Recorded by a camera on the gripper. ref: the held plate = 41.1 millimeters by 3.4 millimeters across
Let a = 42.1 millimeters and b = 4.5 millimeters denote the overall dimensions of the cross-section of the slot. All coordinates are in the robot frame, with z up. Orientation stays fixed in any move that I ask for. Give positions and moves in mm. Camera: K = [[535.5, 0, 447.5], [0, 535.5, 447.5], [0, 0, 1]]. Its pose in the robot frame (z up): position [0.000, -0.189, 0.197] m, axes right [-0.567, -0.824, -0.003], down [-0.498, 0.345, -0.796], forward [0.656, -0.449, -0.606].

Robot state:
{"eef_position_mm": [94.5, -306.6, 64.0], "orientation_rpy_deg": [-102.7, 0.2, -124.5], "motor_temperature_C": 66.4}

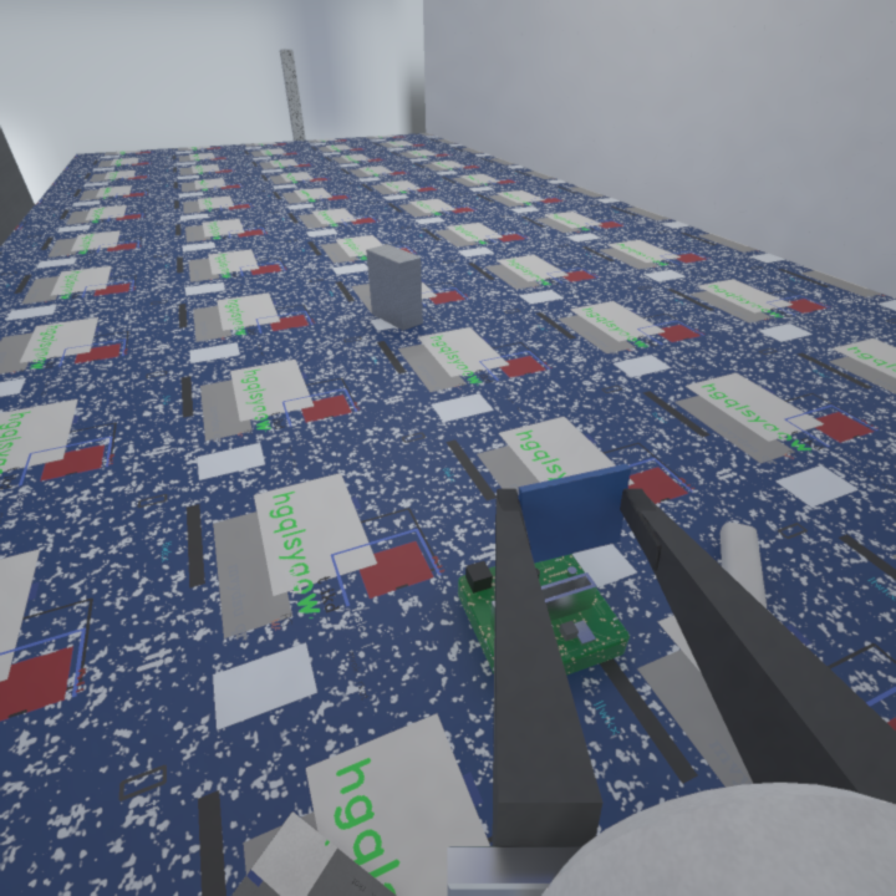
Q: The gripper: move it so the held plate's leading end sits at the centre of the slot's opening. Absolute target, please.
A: [100.0, -303.6, 34.7]
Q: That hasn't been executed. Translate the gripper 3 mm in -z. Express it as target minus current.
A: [0.0, 0.0, -3.0]
